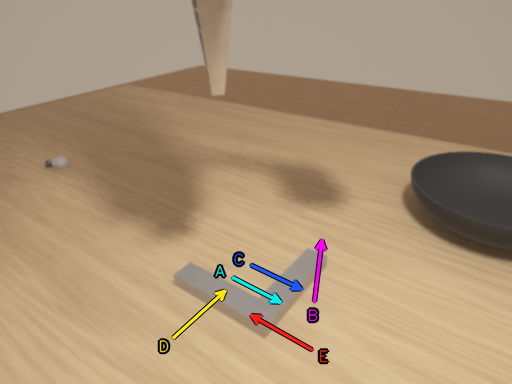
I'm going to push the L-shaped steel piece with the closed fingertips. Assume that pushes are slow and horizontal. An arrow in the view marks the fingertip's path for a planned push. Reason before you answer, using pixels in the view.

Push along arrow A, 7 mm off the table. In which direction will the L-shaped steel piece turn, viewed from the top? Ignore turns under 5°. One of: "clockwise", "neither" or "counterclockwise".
Center of mass: (256, 289)
Path: (233, 277) to (279, 301)
Looking along the push, its line passes 1 mm right of the center of mass.
That leaves almost no lever to turn it.
Answer: neither
